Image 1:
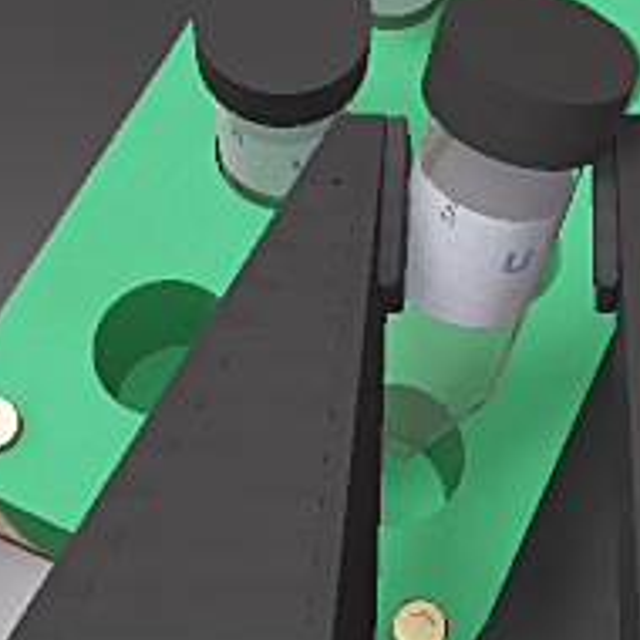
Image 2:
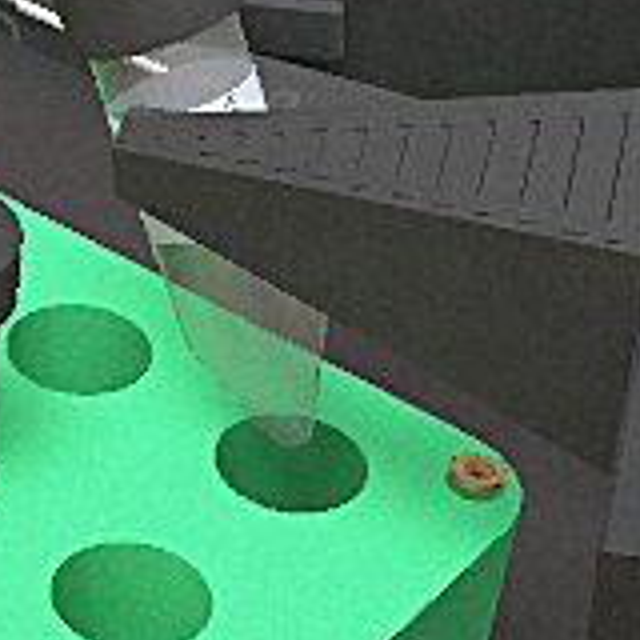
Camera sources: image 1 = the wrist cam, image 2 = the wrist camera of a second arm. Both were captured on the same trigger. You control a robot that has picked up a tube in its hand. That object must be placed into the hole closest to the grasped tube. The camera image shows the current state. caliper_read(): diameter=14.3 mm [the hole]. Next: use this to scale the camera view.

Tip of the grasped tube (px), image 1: x=399, y=446
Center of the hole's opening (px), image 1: x=393, y=453
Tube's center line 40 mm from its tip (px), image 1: x=513, y=120
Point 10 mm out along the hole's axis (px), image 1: x=400, y=426
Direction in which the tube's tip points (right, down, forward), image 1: [-0.29, 0.74, 0.61]
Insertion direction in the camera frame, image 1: [-0.16, 0.39, 0.91]
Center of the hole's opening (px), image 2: x=290, y=462
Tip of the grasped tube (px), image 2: x=294, y=438
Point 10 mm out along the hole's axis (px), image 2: x=305, y=377
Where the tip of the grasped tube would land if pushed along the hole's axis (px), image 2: x=290, y=459
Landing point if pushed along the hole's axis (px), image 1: x=397, y=453
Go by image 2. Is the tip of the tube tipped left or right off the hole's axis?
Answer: Right
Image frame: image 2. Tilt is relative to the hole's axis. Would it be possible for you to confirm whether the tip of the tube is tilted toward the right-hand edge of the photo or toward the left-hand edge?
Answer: It is tilted toward the right-hand edge.
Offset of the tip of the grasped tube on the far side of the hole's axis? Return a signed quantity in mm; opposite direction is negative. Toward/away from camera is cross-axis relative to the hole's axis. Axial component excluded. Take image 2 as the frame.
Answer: 0.4
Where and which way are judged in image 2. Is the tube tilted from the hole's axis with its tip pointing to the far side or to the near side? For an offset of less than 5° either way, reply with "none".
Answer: Near side
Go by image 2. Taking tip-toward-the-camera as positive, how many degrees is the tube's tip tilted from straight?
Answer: 12 degrees
